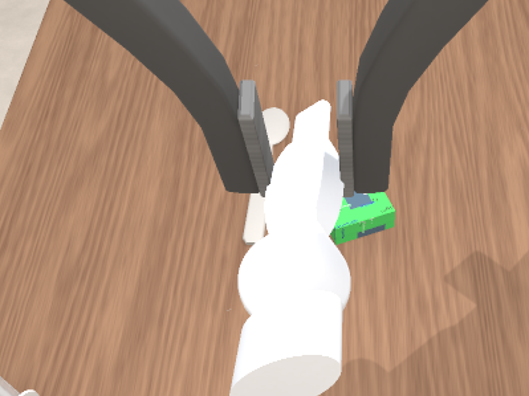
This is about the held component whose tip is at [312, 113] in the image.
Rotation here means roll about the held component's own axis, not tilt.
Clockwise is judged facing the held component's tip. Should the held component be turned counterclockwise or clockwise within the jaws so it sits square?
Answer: Counterclockwise

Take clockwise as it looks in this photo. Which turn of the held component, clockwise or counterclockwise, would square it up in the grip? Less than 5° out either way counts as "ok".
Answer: Clockwise
